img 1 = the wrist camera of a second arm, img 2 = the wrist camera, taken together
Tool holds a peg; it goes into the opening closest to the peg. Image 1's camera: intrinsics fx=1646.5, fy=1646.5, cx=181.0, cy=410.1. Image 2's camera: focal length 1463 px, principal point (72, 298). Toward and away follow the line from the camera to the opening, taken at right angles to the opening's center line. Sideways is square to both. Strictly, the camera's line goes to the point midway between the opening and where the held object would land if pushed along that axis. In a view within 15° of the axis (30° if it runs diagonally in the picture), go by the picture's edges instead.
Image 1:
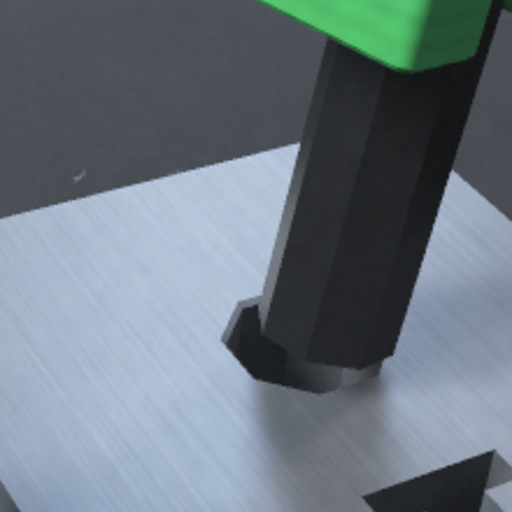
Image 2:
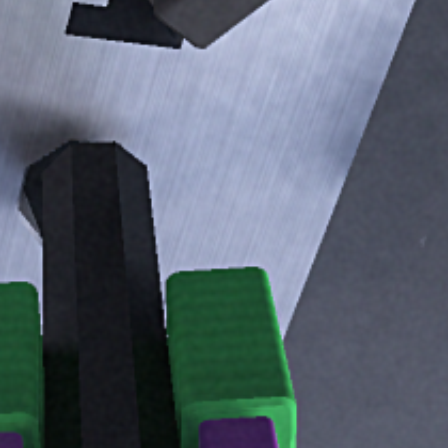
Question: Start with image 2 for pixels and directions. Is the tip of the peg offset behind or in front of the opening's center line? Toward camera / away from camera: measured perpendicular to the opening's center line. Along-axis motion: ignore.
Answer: In front
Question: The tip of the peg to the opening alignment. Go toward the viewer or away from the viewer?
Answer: Away
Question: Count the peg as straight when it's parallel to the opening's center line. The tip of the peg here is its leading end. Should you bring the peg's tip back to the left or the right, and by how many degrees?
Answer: The left, 11°
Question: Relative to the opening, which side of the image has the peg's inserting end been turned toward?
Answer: Right
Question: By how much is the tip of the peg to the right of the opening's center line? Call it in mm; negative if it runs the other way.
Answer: 2.0
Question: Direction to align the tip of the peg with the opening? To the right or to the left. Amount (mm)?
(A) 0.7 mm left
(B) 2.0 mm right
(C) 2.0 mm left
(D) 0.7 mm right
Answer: C
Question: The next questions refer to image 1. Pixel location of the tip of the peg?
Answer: (325, 330)
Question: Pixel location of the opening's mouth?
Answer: (306, 337)
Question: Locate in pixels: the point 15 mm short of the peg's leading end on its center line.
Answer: (369, 174)
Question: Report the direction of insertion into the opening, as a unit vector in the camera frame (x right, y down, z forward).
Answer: [-0.05, 0.75, 0.66]
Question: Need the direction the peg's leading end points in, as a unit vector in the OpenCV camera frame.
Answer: [-0.20, 0.82, 0.53]
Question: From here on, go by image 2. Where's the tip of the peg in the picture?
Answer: (95, 187)
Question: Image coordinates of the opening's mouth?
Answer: (80, 196)
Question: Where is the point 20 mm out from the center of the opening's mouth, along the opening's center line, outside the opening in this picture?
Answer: (124, 297)
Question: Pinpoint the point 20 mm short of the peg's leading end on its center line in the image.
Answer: (102, 295)
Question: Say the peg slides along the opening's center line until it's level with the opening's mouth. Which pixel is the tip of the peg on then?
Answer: (89, 173)
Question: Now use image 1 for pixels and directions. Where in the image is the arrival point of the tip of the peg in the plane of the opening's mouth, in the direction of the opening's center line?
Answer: (321, 358)
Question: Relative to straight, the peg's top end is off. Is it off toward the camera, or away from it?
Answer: away
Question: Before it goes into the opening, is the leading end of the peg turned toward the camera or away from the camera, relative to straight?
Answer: toward
